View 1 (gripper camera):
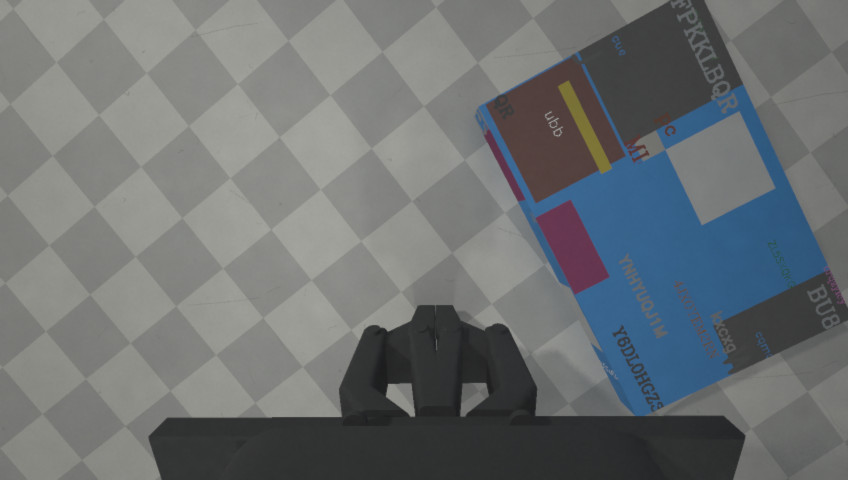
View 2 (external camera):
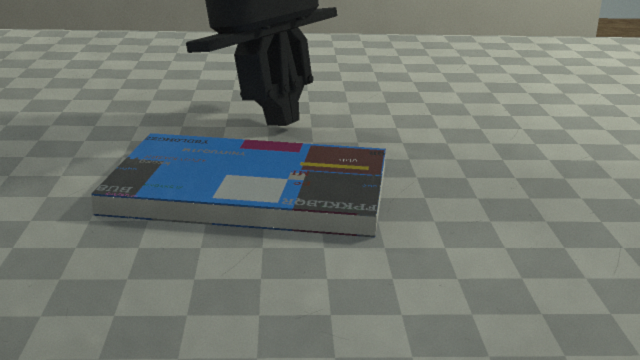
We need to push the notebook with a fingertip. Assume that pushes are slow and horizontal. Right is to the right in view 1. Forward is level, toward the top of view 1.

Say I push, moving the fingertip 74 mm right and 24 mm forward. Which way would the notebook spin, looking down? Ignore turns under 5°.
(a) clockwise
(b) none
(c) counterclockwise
c
